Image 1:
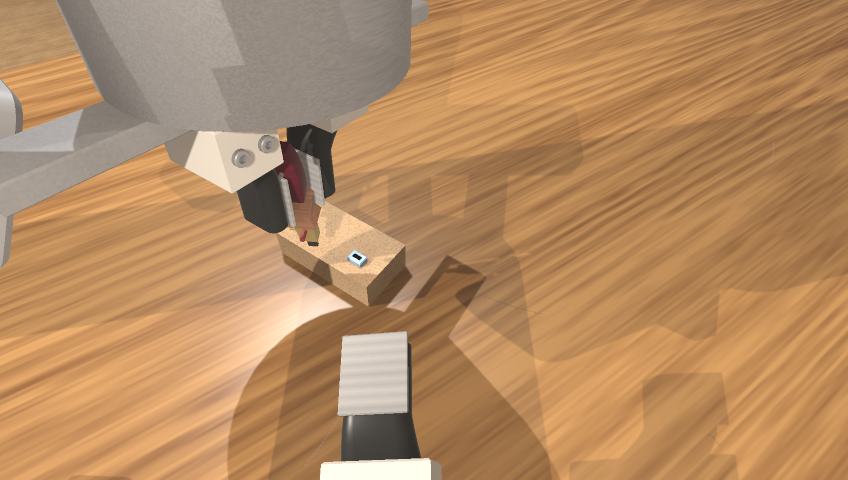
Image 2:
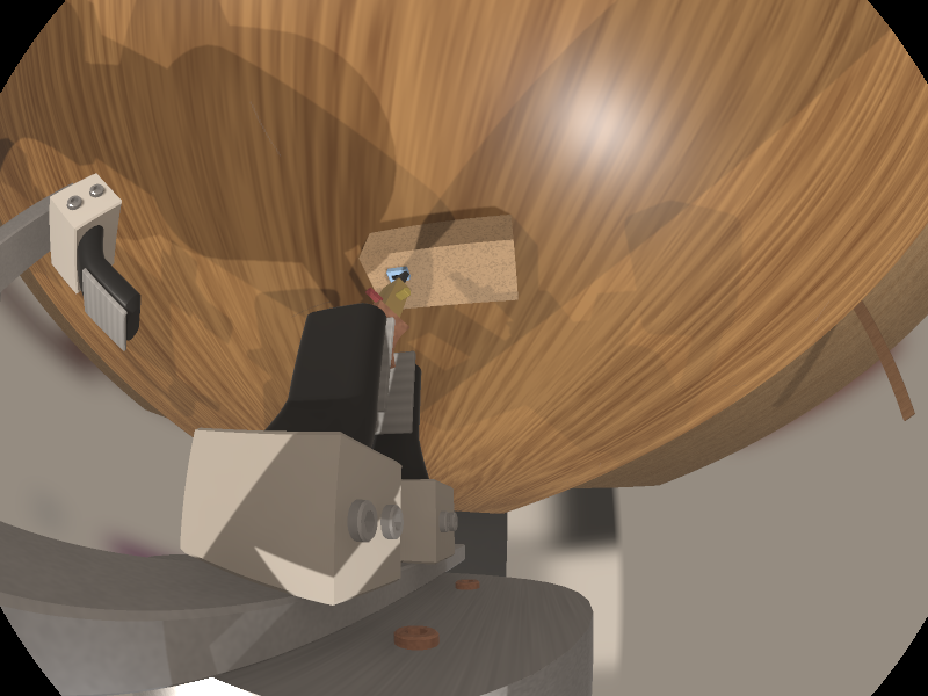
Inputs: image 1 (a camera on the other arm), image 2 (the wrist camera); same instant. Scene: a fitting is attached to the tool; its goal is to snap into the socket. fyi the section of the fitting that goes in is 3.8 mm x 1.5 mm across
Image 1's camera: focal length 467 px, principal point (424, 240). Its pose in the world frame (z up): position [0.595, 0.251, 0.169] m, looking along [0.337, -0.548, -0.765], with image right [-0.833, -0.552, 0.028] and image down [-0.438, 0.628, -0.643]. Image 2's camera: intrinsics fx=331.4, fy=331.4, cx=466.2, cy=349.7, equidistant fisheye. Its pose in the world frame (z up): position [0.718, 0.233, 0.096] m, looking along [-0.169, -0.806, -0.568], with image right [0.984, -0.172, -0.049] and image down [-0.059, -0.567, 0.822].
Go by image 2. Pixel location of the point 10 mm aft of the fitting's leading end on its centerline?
(391, 298)
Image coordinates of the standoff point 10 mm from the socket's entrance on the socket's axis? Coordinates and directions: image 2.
(391, 298)
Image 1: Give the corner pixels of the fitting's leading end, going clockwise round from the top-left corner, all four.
(309, 242), (319, 243), (318, 246), (308, 245)
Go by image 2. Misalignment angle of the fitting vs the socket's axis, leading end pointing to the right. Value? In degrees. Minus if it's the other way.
+7.5
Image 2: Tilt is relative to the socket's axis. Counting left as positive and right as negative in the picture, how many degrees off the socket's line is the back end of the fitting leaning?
7.5°
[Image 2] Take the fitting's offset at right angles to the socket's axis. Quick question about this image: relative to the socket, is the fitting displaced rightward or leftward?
It's displaced rightward.
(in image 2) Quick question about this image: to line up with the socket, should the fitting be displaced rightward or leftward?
It should be displaced leftward.
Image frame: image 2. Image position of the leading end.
(402, 275)
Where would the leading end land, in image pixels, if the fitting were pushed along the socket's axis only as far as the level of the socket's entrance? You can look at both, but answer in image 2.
(411, 242)
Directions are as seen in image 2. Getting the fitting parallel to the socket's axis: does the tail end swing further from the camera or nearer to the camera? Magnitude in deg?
5.1° further
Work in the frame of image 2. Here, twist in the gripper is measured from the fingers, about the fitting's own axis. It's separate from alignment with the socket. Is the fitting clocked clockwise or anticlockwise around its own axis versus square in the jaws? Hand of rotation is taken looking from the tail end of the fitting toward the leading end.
Anticlockwise
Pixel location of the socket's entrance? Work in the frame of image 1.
(357, 256)
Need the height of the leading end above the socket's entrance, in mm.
14.8
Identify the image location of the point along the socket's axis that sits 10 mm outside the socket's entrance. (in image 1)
(355, 241)
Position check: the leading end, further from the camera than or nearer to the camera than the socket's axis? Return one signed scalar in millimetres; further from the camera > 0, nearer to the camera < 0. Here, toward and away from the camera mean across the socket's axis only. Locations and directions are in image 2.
-15.8
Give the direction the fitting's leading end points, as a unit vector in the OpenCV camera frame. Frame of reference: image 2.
[0.14, -0.74, 0.66]
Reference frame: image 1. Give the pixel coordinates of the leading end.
(313, 244)
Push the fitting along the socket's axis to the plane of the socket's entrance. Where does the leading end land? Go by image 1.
(319, 267)
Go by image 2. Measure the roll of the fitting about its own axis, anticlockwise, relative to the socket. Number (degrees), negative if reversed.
+28.2
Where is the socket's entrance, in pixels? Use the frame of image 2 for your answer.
(397, 277)
